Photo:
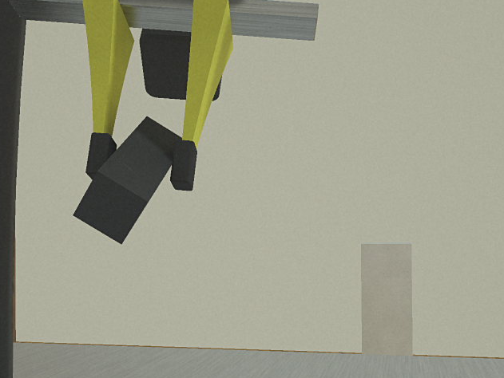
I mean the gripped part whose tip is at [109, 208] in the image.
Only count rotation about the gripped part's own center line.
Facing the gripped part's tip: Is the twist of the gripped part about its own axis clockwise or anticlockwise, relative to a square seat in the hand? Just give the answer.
Clockwise
